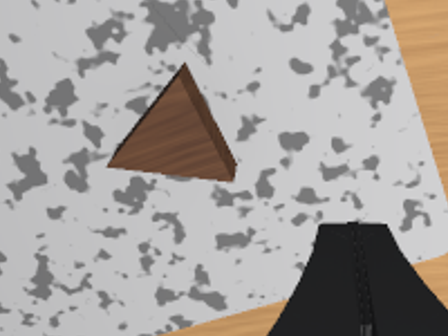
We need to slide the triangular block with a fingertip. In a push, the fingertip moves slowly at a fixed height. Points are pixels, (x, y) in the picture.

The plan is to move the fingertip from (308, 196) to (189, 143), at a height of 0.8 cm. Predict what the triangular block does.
It slides, and turns clockwise by about 20° (seen from above).
